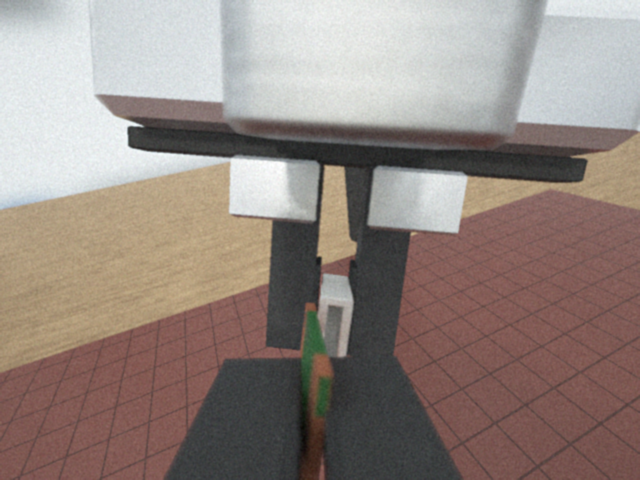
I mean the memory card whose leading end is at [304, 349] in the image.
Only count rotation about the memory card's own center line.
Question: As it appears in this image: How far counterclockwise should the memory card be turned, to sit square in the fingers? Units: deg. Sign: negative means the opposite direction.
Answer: +7

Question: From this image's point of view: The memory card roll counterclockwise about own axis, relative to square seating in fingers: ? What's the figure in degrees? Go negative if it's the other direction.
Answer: -7

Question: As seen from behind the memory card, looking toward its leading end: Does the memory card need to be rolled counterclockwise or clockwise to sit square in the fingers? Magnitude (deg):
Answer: 7° counterclockwise

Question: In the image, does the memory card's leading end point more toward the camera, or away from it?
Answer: Away
